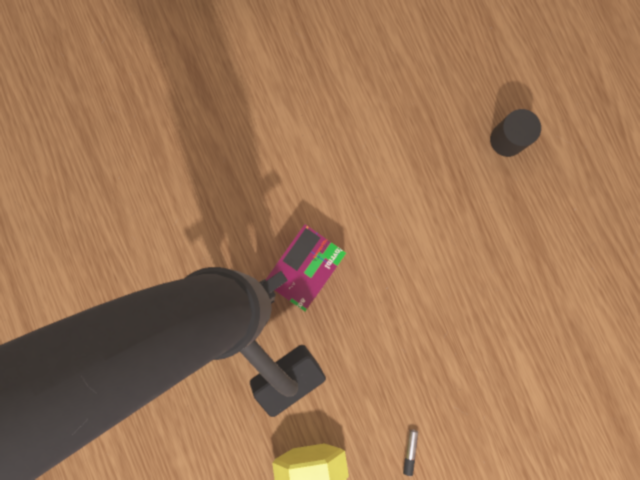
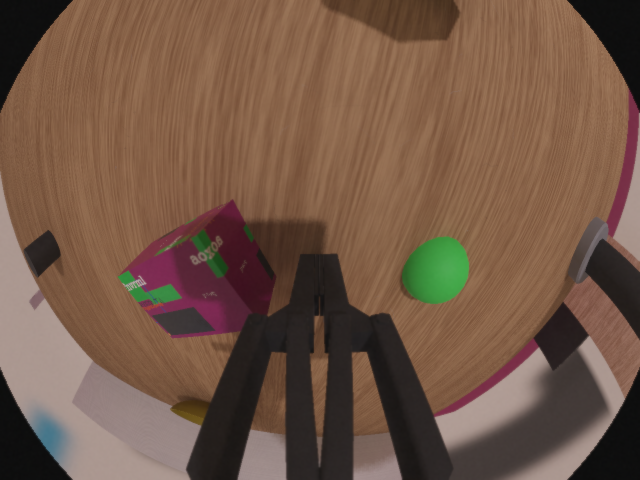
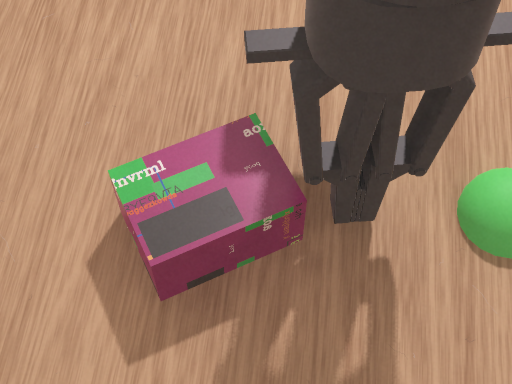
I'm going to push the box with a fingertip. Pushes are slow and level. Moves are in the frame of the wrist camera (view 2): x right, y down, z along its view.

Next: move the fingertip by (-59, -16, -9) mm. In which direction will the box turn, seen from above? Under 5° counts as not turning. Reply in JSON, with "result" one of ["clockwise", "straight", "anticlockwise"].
{"result": "anticlockwise"}

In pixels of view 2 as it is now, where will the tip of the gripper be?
(208, 235)

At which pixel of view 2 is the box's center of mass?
(194, 278)

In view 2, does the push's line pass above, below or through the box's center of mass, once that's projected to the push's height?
Above it
